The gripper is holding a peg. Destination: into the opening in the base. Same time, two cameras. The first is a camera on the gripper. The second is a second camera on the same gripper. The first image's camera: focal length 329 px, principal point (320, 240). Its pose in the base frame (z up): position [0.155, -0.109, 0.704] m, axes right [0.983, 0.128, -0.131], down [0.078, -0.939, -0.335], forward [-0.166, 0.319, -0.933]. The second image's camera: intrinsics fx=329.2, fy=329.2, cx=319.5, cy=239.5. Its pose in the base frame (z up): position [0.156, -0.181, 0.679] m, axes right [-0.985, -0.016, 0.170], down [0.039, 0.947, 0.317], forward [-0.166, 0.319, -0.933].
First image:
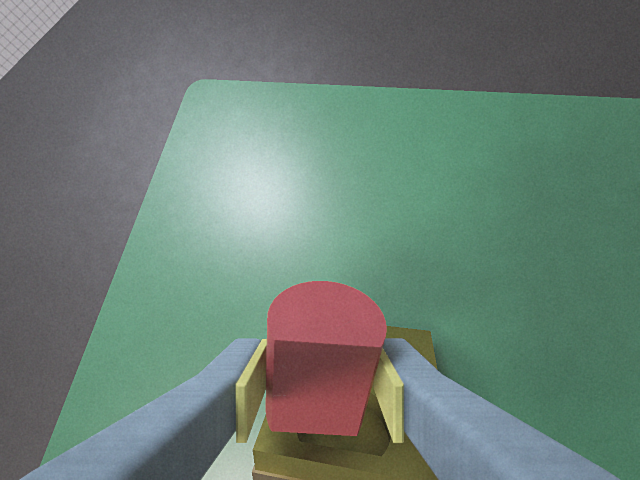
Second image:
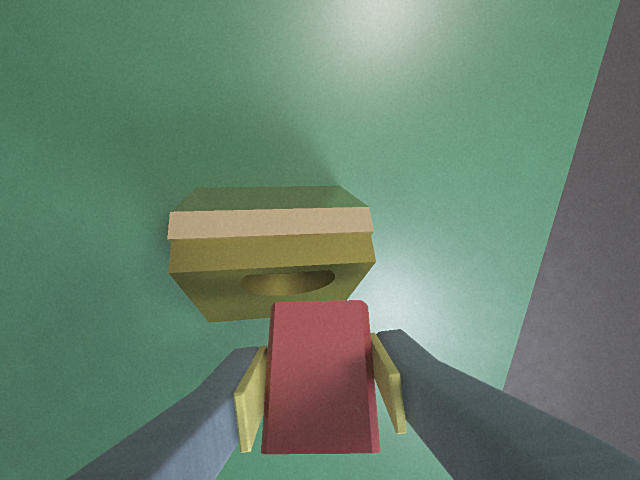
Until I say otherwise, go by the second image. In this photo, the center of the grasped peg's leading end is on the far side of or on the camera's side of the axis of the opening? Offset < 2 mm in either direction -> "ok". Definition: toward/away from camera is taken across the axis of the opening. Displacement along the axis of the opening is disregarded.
Camera's side

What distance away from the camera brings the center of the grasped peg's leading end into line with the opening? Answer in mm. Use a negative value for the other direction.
3.9

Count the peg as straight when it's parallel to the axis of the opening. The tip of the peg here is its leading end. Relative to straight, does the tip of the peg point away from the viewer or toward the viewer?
away

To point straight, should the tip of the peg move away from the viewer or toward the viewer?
toward

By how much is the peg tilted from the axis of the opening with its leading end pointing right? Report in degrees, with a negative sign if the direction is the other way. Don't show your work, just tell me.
5.7

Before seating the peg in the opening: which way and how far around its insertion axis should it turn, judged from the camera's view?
clockwise 10.5°

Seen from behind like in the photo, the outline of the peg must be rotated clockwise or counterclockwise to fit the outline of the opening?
clockwise
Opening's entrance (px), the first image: (343, 421)
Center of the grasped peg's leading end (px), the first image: (314, 405)
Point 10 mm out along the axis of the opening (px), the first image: (344, 401)
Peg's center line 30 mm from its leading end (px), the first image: (323, 340)
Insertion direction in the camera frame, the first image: [0.00, 0.91, 0.42]
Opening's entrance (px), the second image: (288, 281)
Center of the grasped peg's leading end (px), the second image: (319, 310)
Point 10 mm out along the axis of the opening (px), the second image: (290, 310)
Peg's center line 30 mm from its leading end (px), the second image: (320, 415)
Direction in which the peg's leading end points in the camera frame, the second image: [-0.01, -0.87, 0.50]
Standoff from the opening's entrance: 11.9 mm
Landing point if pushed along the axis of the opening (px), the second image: (315, 275)
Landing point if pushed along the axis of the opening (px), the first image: (315, 430)

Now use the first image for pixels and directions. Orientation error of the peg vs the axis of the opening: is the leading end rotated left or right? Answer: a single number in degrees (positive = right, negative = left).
-5.6

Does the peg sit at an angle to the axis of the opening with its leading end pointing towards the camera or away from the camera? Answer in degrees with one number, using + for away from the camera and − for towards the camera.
5.3

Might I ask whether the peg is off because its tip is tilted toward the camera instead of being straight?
No
